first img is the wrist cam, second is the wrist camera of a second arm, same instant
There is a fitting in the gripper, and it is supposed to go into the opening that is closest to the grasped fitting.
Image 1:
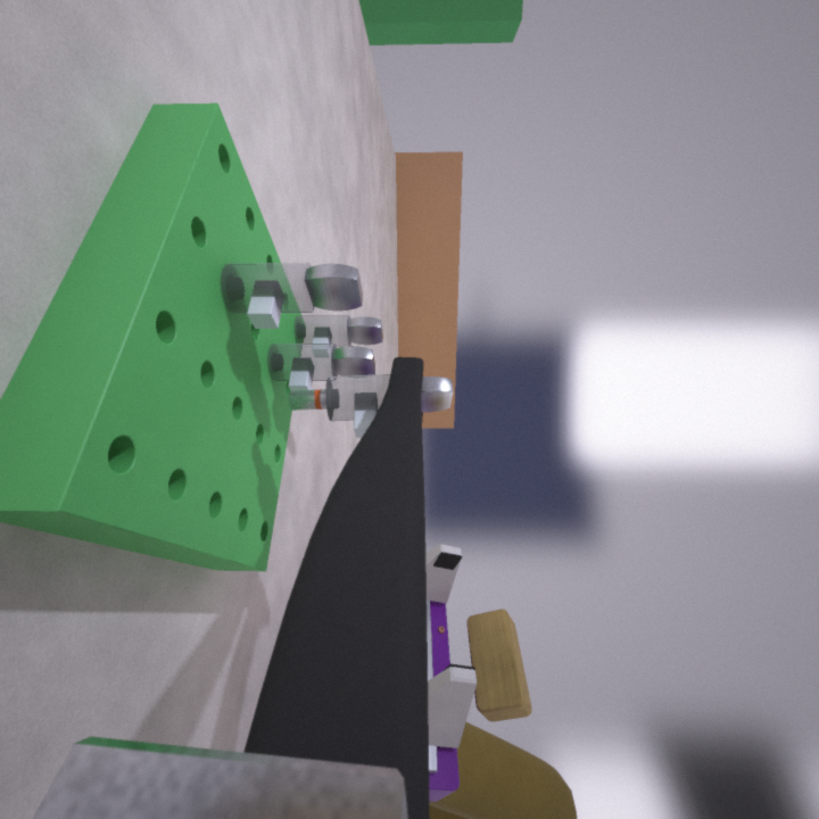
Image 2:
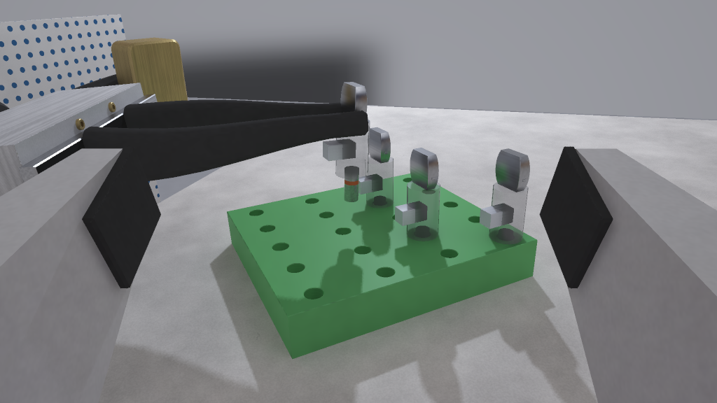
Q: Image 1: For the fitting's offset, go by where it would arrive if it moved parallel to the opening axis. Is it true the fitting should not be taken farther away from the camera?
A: Yes
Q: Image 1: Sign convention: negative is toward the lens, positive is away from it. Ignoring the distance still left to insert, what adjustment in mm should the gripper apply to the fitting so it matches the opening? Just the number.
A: -4
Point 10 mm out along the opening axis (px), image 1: [265, 408]
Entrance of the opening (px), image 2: [343, 231]
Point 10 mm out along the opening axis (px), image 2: [342, 214]
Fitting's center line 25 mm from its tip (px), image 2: [352, 153]
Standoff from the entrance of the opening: 18 mm
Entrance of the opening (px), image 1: [237, 408]
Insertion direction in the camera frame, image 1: [-1.00, -0.01, 0.03]
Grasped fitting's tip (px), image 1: [291, 400]
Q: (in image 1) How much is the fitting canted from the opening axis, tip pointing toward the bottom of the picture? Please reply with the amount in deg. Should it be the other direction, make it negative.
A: 3
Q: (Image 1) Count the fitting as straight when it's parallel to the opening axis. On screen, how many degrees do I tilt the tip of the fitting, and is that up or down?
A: 3°, up
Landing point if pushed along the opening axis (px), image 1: [242, 400]
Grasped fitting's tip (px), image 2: [351, 199]
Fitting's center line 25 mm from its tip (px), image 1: [358, 397]
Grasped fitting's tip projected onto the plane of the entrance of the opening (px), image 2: [352, 230]
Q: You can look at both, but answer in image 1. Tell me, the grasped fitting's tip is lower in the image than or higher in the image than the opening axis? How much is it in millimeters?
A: Higher, 3 mm
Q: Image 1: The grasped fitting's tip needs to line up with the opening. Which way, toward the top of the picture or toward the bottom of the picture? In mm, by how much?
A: Down, 3 mm
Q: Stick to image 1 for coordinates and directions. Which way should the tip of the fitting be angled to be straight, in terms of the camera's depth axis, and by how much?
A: Away from the camera, 3°
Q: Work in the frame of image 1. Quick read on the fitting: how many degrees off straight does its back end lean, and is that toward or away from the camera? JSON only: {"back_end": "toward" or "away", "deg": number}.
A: {"back_end": "away", "deg": 3}
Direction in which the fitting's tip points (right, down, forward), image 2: [-0.03, 0.92, 0.39]
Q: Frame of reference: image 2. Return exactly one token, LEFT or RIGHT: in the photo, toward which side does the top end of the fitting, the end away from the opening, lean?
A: RIGHT
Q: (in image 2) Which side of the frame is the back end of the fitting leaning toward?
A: Right
